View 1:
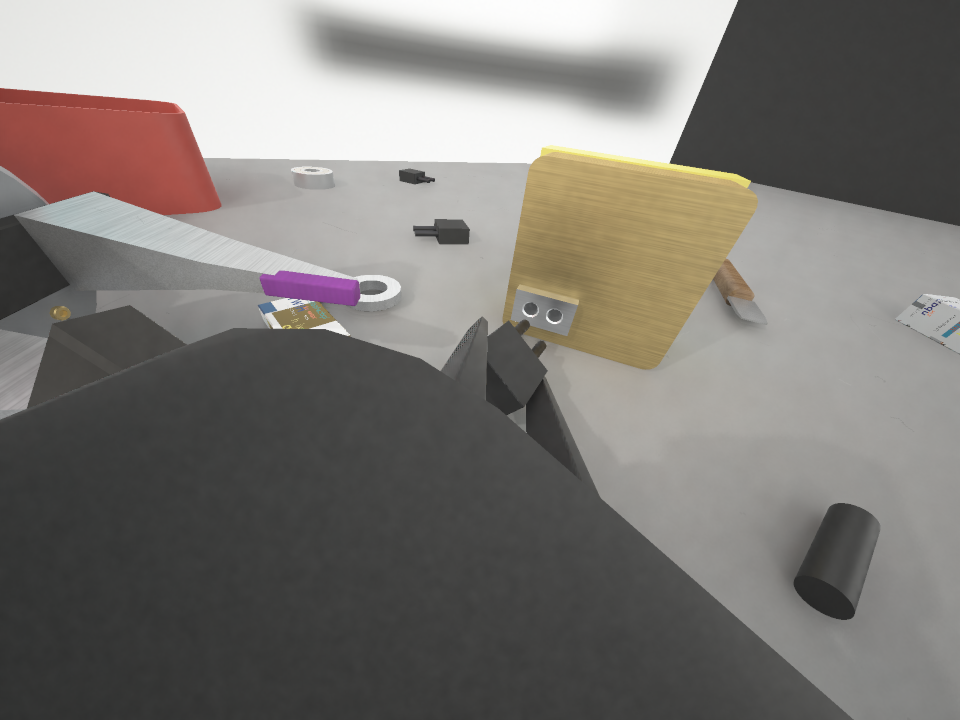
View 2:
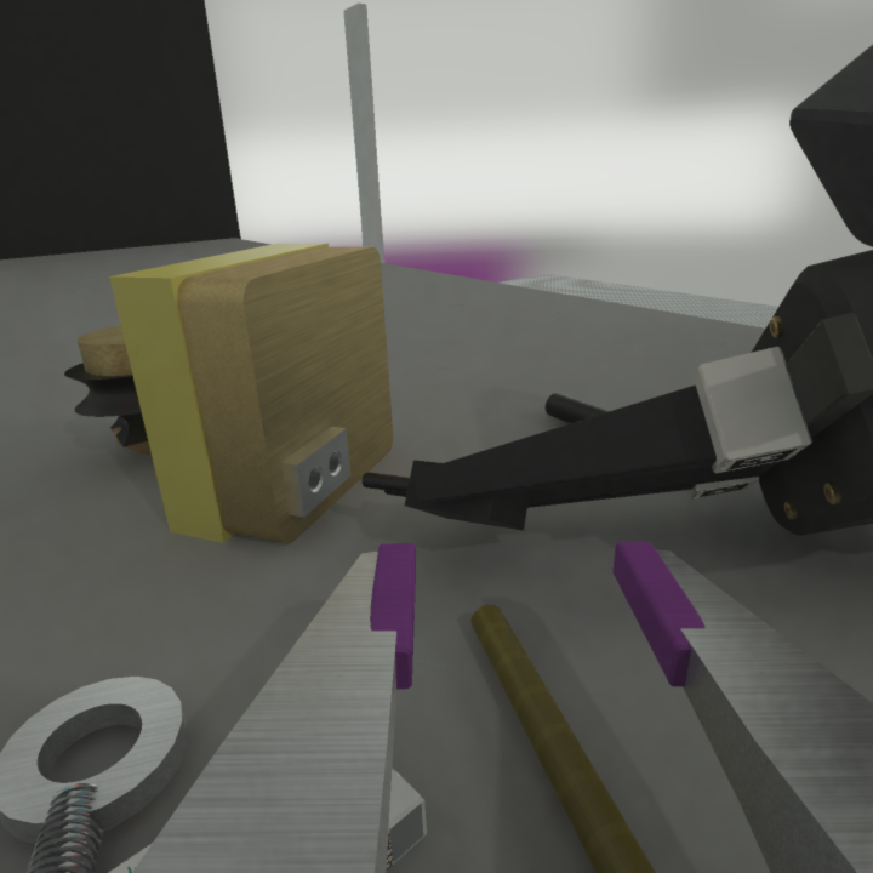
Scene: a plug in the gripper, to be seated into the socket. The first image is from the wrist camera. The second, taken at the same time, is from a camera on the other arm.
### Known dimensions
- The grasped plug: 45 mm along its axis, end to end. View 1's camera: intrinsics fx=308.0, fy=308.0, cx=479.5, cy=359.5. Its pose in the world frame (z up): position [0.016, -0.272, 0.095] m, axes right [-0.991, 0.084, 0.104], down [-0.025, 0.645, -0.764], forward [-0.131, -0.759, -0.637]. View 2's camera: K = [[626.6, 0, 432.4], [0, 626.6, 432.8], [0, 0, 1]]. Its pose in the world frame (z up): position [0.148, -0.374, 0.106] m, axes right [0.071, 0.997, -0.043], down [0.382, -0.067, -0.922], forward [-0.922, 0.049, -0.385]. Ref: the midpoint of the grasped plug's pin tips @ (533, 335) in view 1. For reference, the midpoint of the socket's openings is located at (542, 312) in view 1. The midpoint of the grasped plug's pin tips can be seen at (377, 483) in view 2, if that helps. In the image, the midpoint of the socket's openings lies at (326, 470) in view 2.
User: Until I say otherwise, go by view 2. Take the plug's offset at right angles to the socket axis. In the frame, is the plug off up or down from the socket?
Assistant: down
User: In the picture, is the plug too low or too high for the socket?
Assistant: It's too low in the picture.
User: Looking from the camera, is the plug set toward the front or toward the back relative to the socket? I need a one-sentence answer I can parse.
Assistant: It is set toward the back.
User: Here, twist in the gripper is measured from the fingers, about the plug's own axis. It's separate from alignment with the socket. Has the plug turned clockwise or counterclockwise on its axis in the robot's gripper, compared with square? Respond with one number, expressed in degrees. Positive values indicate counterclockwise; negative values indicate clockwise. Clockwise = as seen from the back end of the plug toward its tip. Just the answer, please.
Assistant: 0
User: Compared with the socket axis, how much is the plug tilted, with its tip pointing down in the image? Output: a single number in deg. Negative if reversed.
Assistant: 1
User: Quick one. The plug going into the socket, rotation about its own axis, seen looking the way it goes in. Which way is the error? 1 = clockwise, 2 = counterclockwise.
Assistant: 1
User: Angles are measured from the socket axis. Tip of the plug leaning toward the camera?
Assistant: No
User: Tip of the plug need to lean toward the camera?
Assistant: Yes
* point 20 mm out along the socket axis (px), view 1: (533, 333)
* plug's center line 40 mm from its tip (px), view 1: (494, 378)
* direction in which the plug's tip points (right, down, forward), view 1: [0.47, -0.44, 0.76]
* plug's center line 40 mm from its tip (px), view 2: (494, 499)
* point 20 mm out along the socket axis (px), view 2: (382, 478)
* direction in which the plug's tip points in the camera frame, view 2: [-0.86, -0.07, 0.51]
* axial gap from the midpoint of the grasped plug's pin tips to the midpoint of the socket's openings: 18.1 mm
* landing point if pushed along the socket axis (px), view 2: (326, 475)
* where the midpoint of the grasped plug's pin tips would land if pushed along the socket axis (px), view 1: (541, 316)
